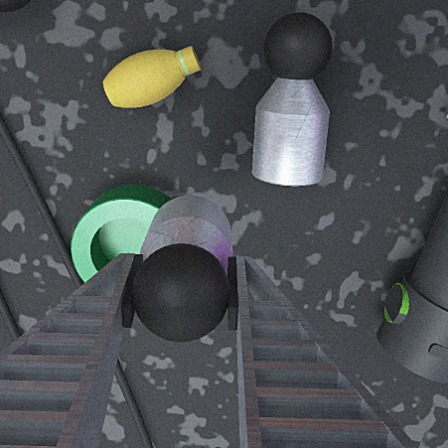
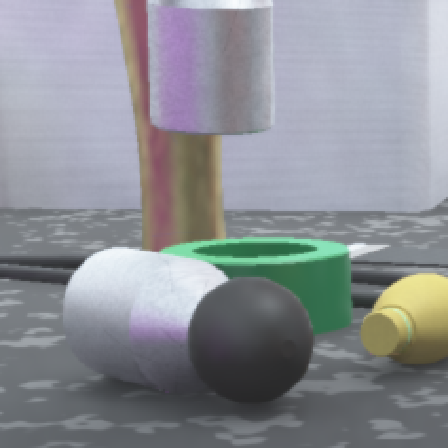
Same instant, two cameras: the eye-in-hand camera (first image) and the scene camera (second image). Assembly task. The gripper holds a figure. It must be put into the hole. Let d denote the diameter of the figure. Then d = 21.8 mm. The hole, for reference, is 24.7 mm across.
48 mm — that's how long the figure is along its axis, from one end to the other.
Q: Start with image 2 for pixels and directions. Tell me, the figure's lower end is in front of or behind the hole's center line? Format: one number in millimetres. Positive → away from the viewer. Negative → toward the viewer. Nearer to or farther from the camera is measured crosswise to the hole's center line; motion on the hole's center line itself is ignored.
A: -28
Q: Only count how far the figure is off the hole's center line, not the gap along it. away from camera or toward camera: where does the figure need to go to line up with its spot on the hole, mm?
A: away from camera, 28 mm
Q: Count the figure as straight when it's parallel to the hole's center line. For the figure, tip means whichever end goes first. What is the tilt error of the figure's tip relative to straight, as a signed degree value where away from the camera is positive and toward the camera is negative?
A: +5°
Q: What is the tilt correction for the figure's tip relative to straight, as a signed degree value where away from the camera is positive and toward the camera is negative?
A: -5°
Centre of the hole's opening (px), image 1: (128, 253)
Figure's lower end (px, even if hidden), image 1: (190, 234)
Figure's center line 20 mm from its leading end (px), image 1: (186, 260)
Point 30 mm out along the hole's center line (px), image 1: (107, 300)
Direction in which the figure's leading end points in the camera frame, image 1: [0.00, -0.24, 0.97]
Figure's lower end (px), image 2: (212, 125)
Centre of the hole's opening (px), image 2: (254, 249)
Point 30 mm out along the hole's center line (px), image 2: (249, 92)
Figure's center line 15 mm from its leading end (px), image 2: (211, 38)
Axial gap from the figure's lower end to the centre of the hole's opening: 25 mm
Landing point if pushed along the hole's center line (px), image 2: (218, 269)
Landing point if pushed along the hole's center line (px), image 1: (197, 202)
